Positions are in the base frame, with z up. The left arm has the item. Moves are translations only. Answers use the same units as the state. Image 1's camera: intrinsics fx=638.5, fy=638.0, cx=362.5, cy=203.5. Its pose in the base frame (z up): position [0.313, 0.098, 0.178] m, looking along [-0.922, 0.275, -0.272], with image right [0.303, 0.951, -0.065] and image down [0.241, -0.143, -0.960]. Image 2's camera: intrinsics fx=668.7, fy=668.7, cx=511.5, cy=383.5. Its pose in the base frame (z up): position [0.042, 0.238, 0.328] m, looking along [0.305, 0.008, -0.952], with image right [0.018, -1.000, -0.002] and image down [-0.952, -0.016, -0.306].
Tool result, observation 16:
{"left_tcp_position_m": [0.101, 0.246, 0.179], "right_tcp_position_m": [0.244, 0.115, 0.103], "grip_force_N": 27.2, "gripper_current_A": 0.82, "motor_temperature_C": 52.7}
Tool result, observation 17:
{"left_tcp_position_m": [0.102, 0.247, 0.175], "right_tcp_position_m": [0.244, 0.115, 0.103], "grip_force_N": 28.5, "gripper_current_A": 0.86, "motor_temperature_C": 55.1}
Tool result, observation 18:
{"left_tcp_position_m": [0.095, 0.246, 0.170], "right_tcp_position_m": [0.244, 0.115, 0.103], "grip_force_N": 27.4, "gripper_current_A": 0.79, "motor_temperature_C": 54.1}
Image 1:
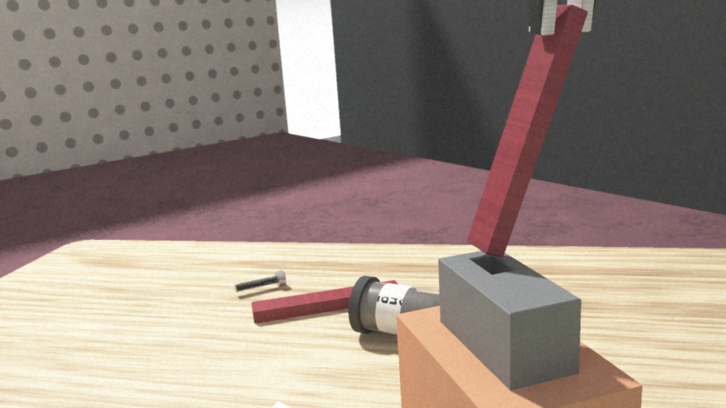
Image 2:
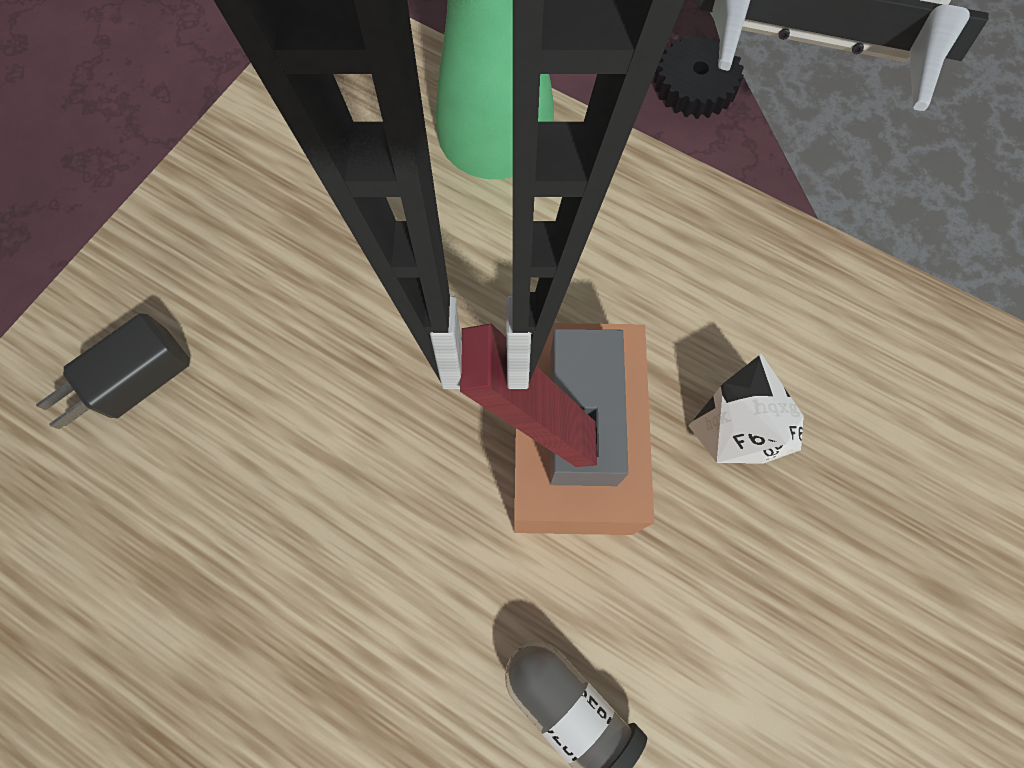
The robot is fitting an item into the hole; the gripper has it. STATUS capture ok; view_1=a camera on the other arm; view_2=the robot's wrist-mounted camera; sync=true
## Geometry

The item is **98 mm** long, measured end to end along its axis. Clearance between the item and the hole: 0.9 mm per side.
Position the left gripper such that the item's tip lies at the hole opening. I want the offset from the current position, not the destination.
[0.006, 0.000, -0.004]
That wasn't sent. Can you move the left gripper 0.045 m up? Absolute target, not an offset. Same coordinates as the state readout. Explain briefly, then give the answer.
Now at [0.095, 0.246, 0.170]
Move by [0.000, 0.000, 0.045]
x: 0.095 + 0.000 = 0.095
y: 0.246 + 0.000 = 0.246
z: 0.170 + 0.045 = 0.215
Answer: [0.095, 0.246, 0.215]
